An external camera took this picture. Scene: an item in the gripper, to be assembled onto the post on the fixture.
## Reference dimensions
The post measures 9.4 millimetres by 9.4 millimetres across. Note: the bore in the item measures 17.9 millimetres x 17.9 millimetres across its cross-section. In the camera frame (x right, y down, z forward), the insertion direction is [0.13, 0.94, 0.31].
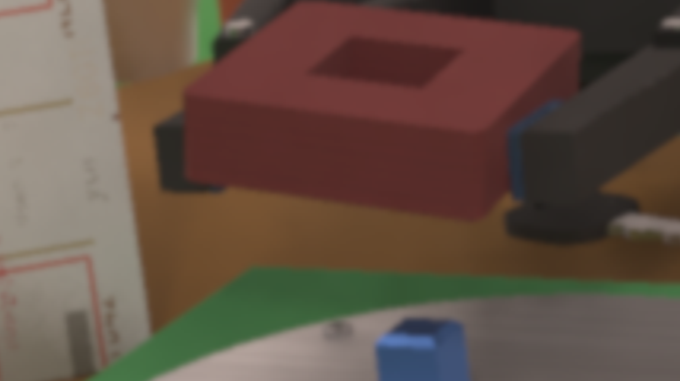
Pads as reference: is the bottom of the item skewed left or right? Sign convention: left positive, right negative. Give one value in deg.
+8
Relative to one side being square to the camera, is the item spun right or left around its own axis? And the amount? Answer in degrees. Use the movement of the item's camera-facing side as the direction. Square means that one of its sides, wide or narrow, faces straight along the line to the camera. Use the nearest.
21° left
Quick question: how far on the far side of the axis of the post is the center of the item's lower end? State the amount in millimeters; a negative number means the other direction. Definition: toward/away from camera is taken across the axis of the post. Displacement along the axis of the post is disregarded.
+26.1
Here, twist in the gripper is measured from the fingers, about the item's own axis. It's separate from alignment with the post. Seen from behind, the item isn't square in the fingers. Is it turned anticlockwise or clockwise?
anticlockwise
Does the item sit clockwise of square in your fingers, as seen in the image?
No
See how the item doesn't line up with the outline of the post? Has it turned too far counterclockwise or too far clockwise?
counterclockwise
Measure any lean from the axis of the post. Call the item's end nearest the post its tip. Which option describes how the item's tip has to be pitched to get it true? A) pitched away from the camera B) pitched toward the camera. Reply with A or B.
B
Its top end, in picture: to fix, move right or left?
left
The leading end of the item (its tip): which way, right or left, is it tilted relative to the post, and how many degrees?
Left, 6°
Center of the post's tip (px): x=418, y=326
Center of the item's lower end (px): x=385, y=147
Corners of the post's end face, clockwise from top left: x=384, y=334, x=405, y=316, x=452, y=319, x=431, y=337
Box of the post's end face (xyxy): [384, 316, 452, 337]
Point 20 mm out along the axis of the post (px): x=402, y=189
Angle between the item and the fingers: 94°
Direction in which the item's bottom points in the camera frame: [0.03, 0.91, 0.40]
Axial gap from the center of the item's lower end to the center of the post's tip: 19.0 mm
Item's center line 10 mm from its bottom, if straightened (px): x=378, y=81
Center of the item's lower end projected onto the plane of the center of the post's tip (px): x=399, y=270
